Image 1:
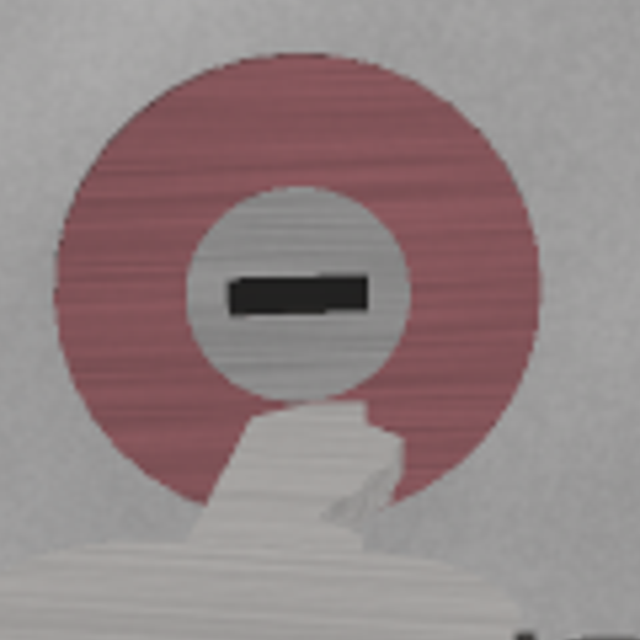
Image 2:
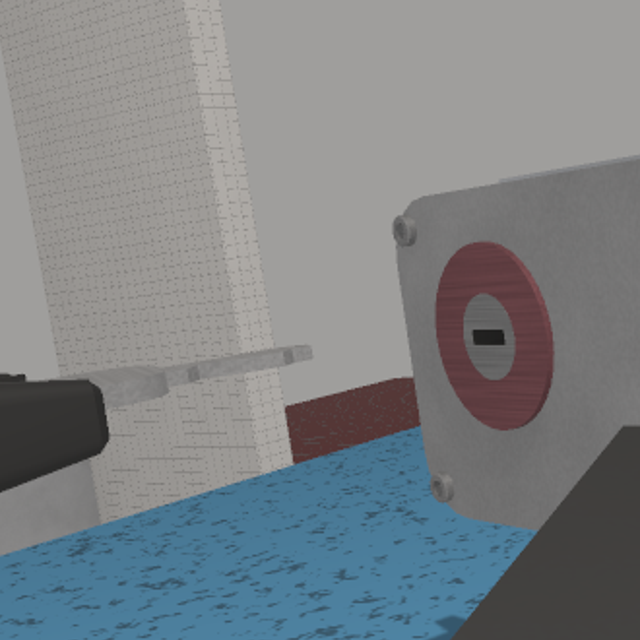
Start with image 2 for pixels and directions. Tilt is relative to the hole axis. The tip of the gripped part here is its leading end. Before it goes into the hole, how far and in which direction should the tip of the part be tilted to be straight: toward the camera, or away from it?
11.9° away from the camera

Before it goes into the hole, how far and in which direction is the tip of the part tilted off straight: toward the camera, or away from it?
11.9° toward the camera

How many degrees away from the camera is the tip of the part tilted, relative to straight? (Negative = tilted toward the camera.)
-11.9°

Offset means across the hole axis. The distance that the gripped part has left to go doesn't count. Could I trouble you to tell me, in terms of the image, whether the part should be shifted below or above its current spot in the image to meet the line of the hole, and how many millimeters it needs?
Below, 3 mm

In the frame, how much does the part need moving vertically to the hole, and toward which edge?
3 mm, toward the bottom edge

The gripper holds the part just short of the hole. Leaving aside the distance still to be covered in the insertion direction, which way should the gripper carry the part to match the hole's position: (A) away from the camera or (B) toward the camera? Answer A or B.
A

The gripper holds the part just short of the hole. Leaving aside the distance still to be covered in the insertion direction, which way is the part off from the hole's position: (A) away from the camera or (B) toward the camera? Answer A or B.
B

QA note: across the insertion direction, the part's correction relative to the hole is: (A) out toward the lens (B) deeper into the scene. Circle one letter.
B
